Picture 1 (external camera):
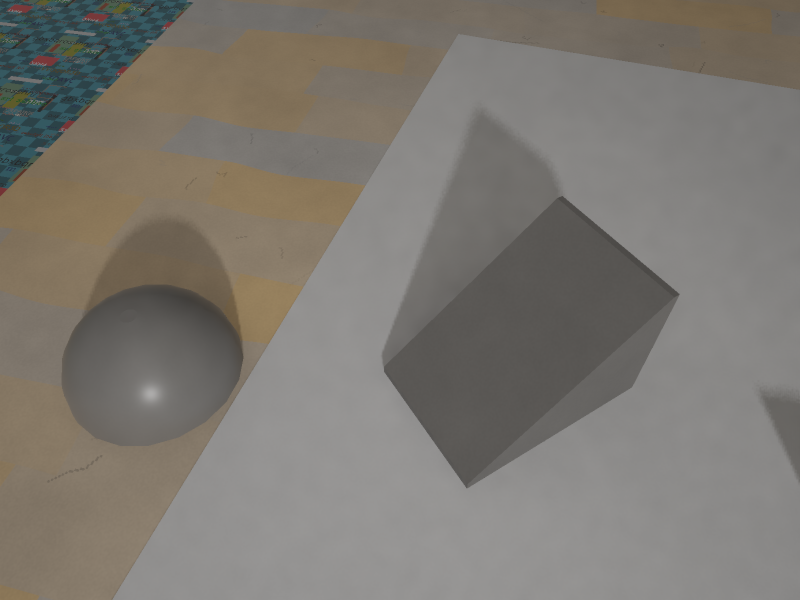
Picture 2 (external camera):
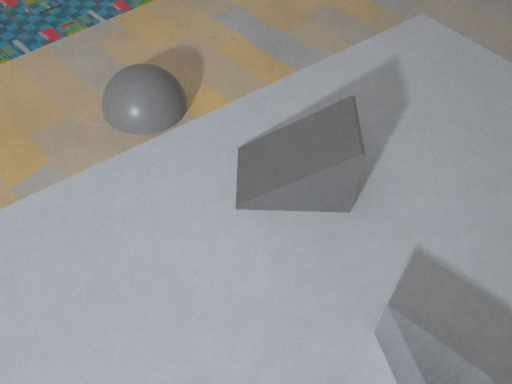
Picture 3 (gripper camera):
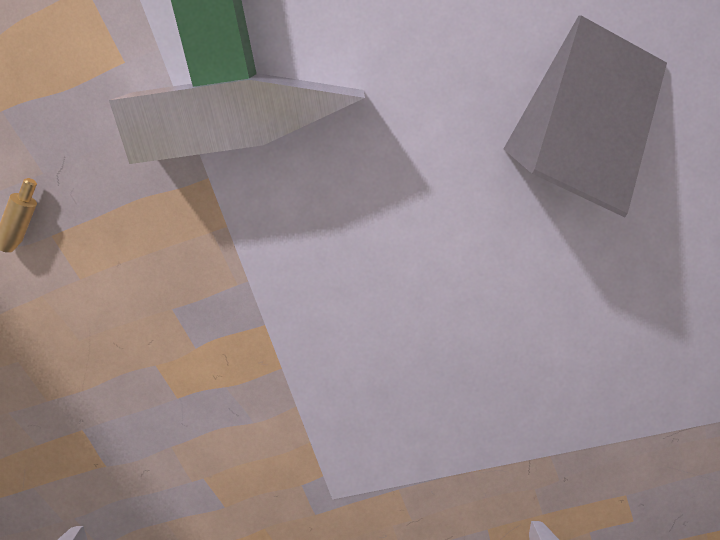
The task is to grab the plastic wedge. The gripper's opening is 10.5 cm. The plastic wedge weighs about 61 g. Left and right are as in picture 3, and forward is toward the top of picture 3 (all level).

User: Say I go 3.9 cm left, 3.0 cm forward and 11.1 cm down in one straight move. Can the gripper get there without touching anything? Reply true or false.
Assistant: true
